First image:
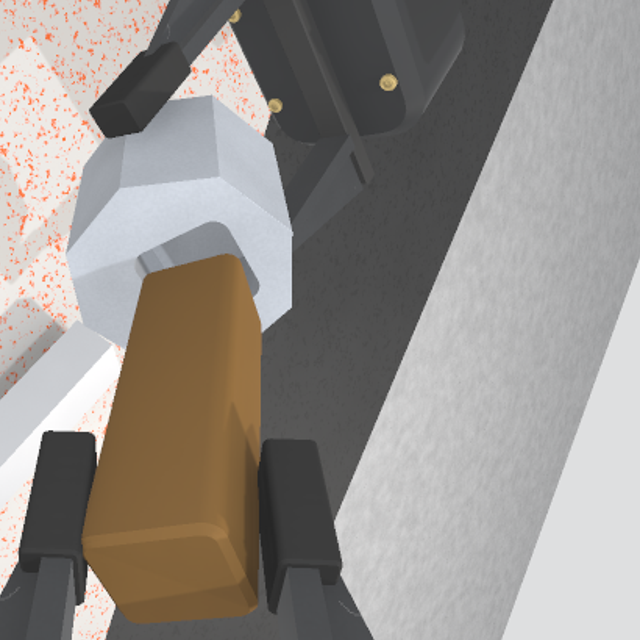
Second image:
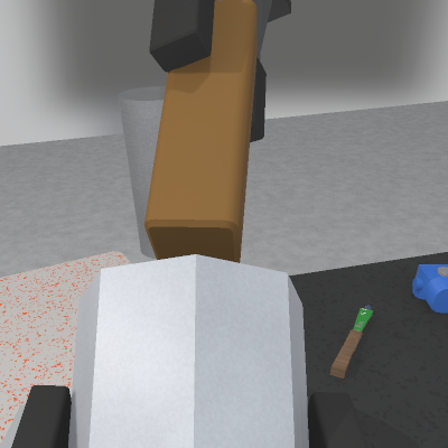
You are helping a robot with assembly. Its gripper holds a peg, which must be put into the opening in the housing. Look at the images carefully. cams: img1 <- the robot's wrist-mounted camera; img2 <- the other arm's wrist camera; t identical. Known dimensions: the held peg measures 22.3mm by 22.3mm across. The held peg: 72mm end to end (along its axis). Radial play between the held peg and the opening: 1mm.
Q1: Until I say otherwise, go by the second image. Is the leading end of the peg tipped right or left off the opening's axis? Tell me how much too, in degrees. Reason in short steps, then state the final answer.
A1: Leading end at (193,248)
50 mm back along its center line: (212,92)
If it were straight, that would be at (195,83)
The difference has a component of 16.4 px right
At about 3.59 px/mm, that's 16.4 / 3.59 = 4.6 mm
Its rear end leans asin(4.6 / 50) = 5° that way, so its leading end points left
Answer: Left, 5°

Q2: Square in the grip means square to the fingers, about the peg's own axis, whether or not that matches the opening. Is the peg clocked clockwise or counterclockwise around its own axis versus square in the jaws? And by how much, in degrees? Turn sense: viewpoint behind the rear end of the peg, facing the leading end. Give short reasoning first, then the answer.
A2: Across its leading end, its midline runs from (154,247) to (234,249)
Square in the fingers, that would run from (160,255) to (230,242)
So it's rolled about 22° counterclockwise
Answer: Counterclockwise, 22°

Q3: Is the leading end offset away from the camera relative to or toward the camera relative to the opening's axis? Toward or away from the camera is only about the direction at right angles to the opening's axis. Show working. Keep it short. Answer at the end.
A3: The second image: leading end at (193,248), opening at (188,296)
The first image: leading end at (202,301), opening at (197,276)
Let g be the gap along the axis, d the offset away from the second image's camera, and s the offset to the right in the second image
s ≈ 1.1 mm
In the second image it looks 11.8 mm out along the axis: 0.94 g - 0.35 d = 11.8
In the first image it looks 1.0 mm across the axis (right is positive): -0.92 d - 0.4 s = 1.0
Solving: g = 12.0 mm, d = -1.6 mm
Answer: Toward

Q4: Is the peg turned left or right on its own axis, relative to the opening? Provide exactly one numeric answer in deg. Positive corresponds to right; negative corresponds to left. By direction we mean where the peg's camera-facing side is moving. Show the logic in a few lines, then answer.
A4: Across its leading end, its midline runs from (154,247) to (234,249)
Matched to the opening, that would run from (154,244) to (233,253)
So it's rolled about 9° left
Answer: -9

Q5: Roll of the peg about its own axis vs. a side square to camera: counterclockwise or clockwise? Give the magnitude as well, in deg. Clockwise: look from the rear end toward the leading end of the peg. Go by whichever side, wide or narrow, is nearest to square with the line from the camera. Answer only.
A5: Clockwise, 10°

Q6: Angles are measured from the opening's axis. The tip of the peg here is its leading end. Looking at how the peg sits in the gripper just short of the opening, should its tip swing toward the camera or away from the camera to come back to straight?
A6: Its tip should swing 4° away from the camera.

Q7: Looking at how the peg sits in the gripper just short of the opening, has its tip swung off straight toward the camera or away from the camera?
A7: Its tip has swung 4° toward the camera.
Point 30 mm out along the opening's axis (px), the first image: (200,361)
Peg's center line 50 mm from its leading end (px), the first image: (182,469)
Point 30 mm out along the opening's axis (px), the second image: (190,188)
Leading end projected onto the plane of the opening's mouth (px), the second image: (193,294)
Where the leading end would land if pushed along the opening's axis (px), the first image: (201,270)

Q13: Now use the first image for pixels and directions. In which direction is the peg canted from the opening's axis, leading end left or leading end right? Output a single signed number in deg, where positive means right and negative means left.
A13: +5

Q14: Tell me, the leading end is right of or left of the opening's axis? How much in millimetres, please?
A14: Right, 1.0 mm

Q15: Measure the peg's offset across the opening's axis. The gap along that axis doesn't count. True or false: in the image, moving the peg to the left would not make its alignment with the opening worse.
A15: True

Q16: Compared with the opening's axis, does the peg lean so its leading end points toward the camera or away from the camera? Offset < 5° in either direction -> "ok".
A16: ok
